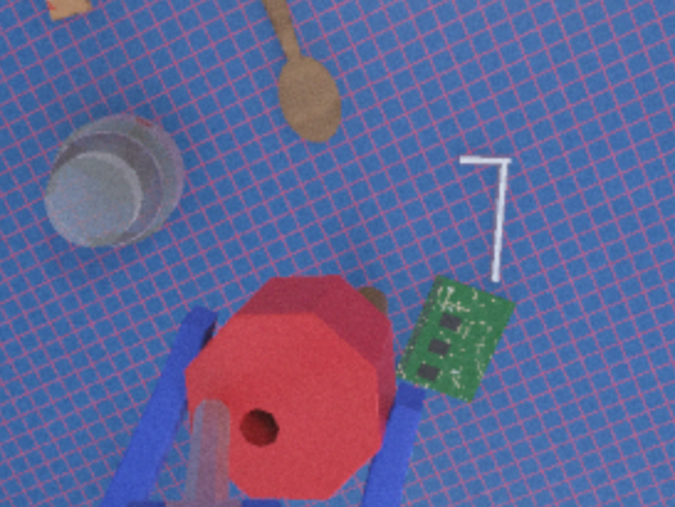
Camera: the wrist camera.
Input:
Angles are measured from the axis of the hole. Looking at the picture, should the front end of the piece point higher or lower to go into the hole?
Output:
higher

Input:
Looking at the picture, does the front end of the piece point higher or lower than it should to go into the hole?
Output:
lower

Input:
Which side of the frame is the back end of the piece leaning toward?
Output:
Right

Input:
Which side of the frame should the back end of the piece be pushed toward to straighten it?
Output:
Left

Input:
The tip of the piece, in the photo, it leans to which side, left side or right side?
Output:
left

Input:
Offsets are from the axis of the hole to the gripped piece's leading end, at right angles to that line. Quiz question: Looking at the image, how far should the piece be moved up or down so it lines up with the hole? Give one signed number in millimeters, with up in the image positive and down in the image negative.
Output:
-3.0 mm

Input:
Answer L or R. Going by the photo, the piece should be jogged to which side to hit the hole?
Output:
R

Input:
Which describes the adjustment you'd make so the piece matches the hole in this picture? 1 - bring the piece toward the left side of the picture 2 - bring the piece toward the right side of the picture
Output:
2
